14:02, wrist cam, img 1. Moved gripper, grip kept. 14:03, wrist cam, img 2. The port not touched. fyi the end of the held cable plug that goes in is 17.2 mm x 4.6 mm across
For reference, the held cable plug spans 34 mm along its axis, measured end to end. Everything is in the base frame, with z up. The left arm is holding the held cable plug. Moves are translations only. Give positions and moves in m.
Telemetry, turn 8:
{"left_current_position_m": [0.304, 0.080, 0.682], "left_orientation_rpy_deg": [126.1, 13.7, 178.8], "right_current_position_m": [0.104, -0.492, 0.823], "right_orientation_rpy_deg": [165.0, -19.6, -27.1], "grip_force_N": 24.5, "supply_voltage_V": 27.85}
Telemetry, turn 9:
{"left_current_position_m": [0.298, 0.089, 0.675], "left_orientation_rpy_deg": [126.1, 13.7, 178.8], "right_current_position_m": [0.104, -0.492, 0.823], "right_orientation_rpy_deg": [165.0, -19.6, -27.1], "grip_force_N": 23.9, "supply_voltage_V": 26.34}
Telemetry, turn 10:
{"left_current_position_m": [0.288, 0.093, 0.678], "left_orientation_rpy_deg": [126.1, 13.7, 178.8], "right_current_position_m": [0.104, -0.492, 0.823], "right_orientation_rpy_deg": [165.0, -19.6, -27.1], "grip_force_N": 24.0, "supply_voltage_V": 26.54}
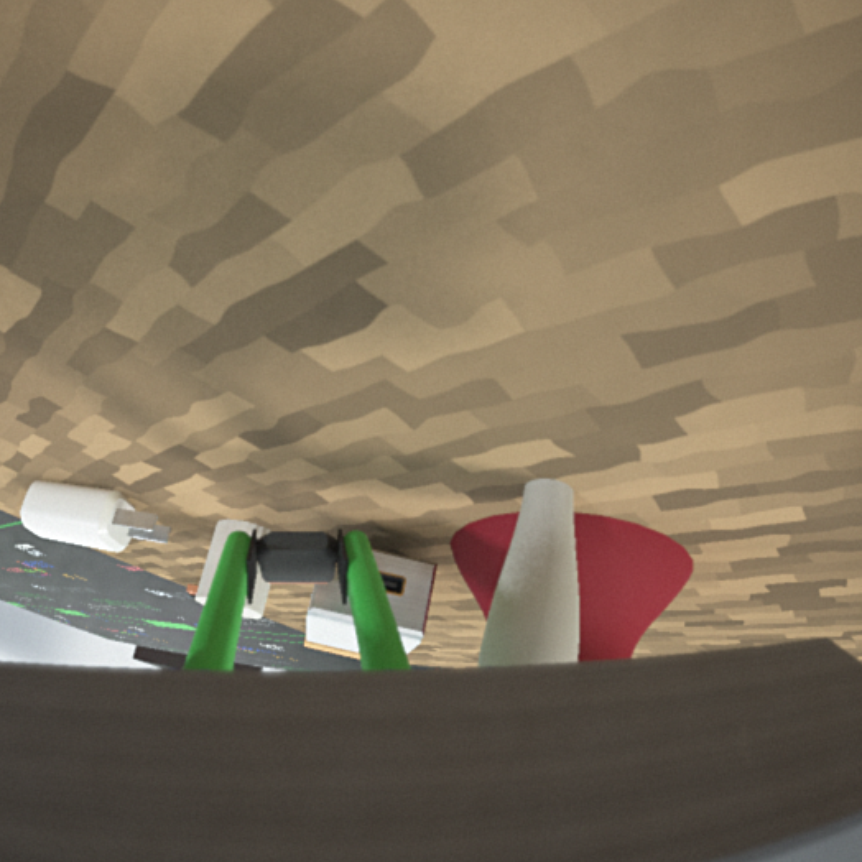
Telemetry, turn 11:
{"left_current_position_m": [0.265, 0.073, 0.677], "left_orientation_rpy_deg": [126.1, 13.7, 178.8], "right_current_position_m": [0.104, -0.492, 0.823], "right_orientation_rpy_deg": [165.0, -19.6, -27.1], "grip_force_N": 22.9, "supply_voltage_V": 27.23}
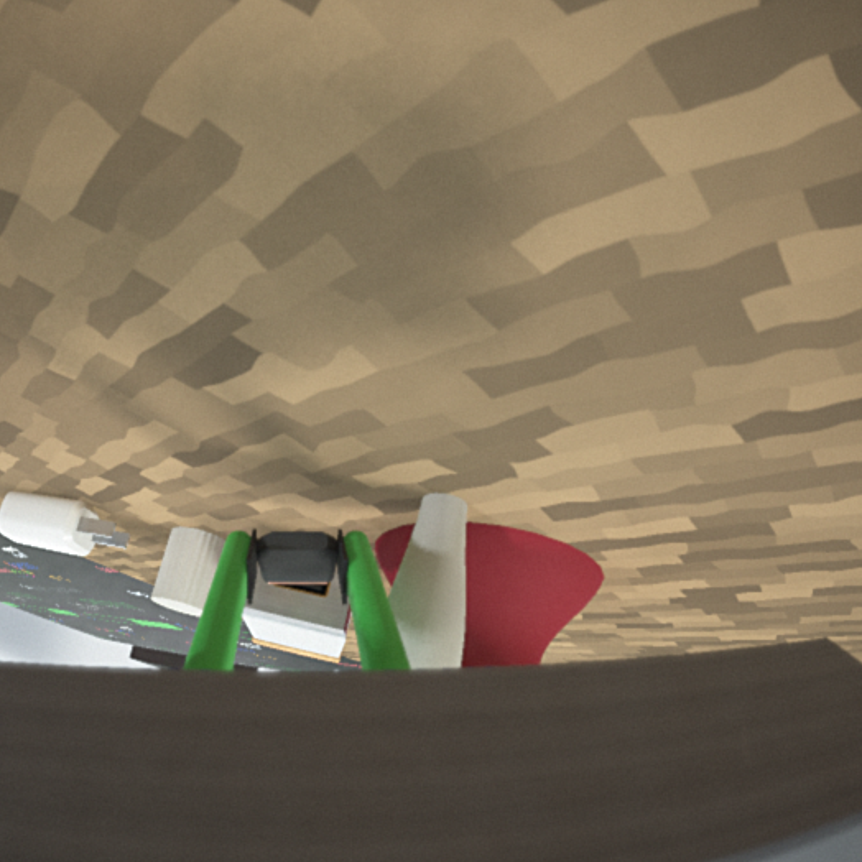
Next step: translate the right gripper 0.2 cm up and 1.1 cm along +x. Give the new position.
[0.115, -0.492, 0.825]
